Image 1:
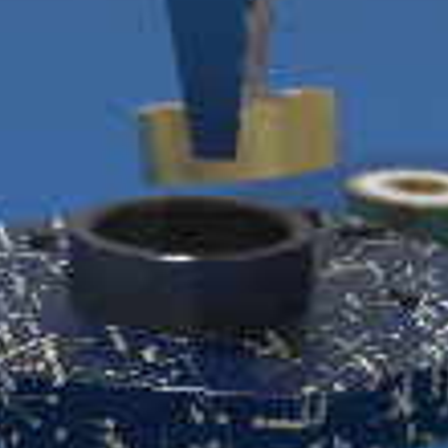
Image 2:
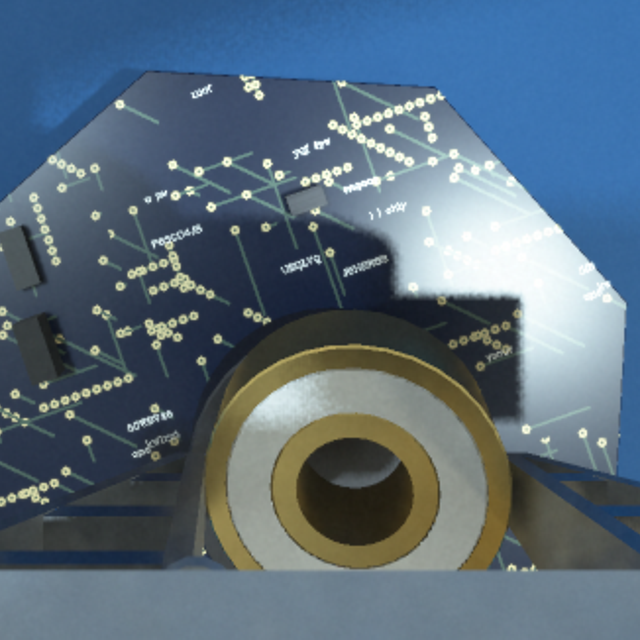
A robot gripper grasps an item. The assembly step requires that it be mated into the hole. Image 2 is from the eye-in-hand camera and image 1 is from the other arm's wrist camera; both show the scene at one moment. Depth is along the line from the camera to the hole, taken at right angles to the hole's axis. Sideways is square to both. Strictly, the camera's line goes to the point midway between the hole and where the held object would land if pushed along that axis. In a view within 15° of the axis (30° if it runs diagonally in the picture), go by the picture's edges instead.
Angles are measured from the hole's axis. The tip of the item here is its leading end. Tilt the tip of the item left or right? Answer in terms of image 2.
Left
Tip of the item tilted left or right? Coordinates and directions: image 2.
Right
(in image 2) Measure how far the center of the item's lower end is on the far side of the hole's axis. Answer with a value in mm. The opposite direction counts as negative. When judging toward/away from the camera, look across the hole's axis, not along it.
-8.2
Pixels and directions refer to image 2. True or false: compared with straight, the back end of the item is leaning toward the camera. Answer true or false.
false
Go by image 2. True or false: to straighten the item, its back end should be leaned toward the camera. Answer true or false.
true
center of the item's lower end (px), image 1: [242, 171]
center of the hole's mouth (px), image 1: [192, 224]
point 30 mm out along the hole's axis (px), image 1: [194, 57]
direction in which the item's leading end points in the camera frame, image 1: [0.10, 0.96, 0.24]
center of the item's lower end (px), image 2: [352, 439]
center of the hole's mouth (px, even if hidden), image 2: [342, 478]
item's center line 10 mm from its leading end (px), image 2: [353, 479]
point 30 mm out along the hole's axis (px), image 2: [381, 581]
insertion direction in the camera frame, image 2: [0.00, 0.00, 1.00]
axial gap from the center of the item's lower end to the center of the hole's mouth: 10.2 mm
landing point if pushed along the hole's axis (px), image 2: [341, 417]
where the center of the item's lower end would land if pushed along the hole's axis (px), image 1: [240, 226]
